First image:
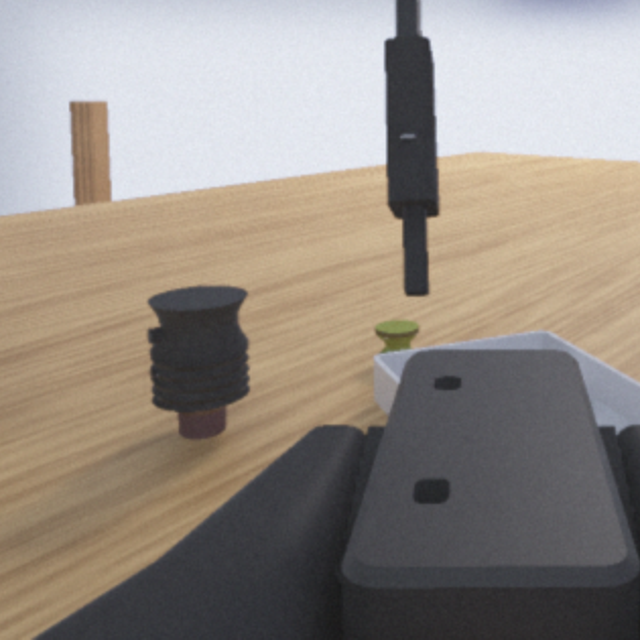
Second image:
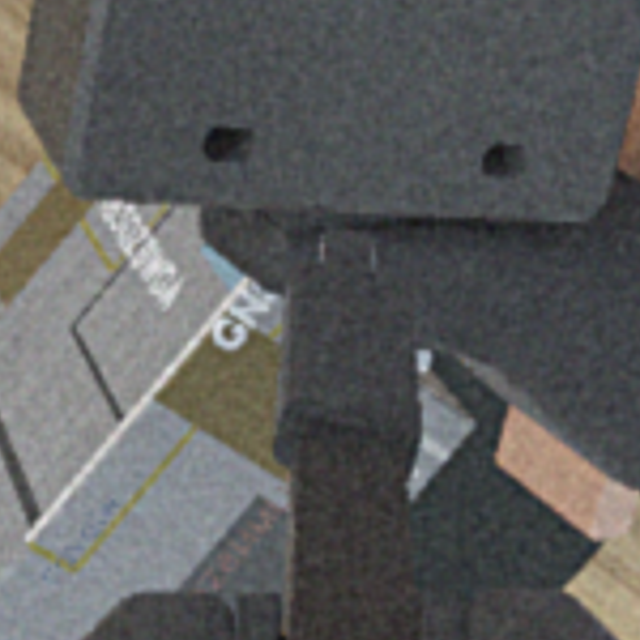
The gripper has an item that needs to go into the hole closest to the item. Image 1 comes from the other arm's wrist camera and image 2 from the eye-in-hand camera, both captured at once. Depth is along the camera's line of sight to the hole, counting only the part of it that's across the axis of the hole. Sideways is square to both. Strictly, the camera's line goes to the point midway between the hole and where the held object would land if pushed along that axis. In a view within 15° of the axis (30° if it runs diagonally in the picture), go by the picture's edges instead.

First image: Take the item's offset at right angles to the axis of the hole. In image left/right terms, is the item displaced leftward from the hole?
Yes

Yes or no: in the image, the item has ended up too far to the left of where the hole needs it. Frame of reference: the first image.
Yes

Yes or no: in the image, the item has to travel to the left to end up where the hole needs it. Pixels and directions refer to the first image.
No

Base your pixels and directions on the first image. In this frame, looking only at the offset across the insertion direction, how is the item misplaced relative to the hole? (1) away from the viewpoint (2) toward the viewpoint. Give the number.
2

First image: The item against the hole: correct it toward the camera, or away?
away

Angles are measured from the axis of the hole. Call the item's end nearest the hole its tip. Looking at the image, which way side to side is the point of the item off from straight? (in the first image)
Right

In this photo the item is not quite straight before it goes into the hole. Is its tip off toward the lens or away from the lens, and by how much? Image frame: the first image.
Toward the lens, 22°

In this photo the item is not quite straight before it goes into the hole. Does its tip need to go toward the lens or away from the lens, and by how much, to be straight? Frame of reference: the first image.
Away from the lens, 22°

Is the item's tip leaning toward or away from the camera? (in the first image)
It's leaning toward the camera.
